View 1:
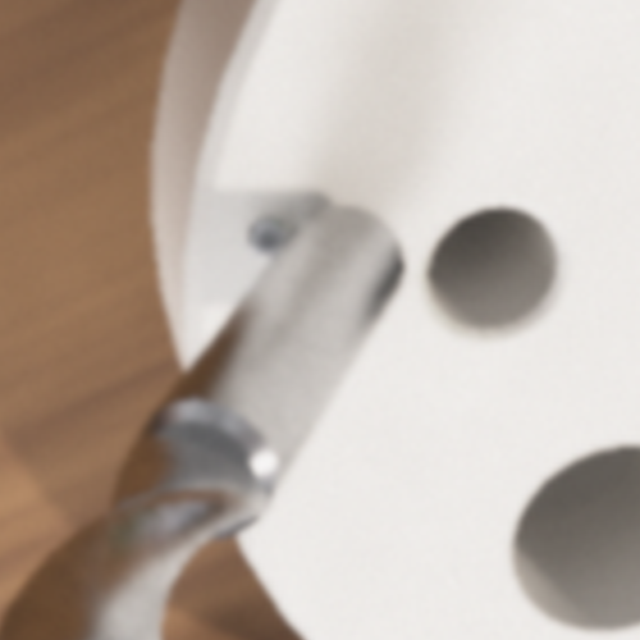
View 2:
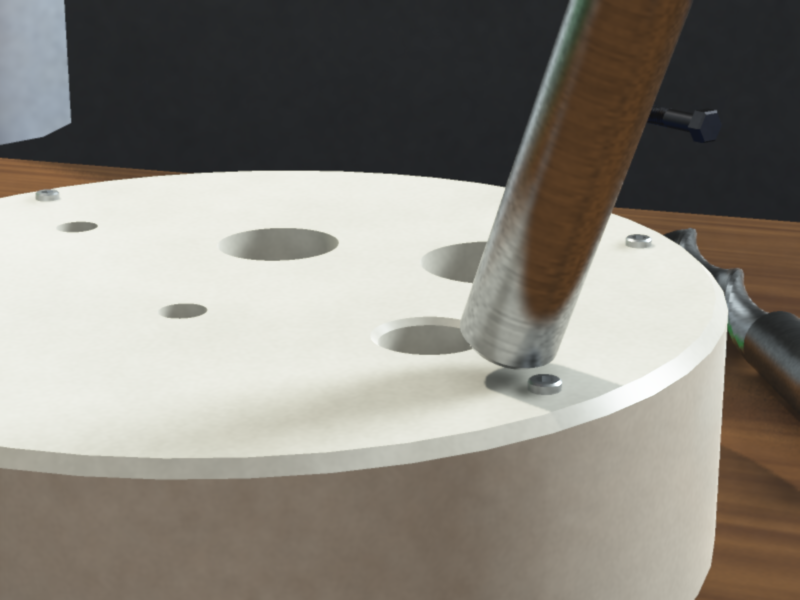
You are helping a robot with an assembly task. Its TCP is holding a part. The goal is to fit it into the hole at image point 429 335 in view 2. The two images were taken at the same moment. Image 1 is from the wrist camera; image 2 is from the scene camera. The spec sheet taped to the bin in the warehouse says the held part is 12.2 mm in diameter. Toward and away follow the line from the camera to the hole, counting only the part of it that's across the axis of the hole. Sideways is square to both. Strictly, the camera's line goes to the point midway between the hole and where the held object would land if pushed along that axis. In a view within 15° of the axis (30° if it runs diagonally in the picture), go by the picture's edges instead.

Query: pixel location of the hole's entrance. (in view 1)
(494, 271)
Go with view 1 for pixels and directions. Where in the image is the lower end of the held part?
(346, 260)
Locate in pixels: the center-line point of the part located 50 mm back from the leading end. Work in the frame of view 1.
(210, 460)
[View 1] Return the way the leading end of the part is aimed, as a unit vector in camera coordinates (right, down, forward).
[0.37, -0.47, 0.80]
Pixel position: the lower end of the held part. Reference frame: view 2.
(506, 344)
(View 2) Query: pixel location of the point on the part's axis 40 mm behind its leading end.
(613, 48)
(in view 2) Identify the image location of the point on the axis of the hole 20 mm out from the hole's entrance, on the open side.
(429, 183)
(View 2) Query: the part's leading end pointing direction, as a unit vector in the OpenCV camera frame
[-0.25, 0.80, 0.54]
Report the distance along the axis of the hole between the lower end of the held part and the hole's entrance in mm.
3.3 mm
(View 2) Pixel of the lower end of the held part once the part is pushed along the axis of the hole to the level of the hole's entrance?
(505, 369)
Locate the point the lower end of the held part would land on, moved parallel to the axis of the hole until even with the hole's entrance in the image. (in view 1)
(341, 249)
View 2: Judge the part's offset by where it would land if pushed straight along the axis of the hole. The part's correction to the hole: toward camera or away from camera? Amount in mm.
Away from camera, 12.6 mm.
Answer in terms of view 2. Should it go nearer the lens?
No
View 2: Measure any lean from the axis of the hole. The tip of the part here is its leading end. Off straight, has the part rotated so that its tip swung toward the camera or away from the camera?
Away from the camera
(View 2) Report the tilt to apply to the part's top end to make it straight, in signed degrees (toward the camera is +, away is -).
-16°
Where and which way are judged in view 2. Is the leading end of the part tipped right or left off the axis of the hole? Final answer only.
Left
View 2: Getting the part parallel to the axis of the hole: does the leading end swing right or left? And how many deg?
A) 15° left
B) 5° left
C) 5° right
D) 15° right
D
